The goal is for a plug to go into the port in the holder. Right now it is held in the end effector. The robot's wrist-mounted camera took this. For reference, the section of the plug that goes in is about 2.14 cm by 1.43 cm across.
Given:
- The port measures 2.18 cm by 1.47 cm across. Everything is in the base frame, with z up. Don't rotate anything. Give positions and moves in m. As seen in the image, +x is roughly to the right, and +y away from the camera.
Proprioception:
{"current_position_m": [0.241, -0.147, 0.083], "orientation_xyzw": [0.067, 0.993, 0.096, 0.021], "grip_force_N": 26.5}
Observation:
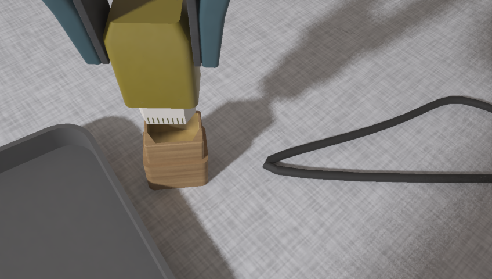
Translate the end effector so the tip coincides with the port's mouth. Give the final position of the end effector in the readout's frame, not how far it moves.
[0.242, -0.144, 0.068]
